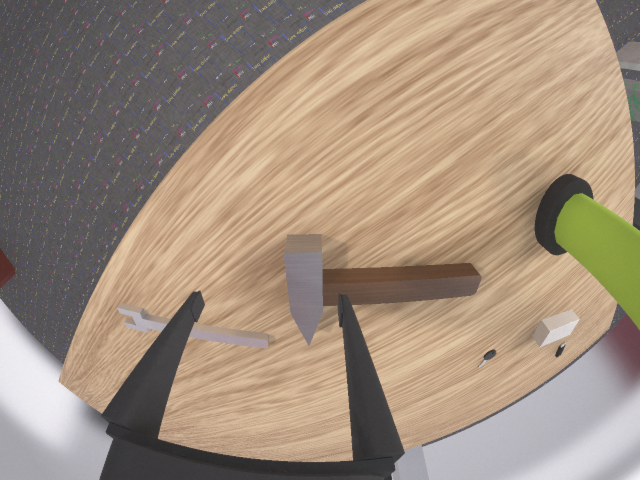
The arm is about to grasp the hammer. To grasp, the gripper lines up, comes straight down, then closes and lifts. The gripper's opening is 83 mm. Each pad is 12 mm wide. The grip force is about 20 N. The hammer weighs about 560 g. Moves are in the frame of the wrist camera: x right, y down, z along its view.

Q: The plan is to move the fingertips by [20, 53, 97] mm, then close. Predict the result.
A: It swings in the fingers, since they grip too far from its center of mass.

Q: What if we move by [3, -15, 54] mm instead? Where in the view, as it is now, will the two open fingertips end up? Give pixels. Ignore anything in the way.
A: [233, 266] and [337, 266]

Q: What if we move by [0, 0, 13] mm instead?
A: [210, 293] and [336, 295]

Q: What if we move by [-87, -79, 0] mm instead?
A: [107, 182] and [198, 171]

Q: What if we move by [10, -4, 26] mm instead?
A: [230, 284] and [349, 285]
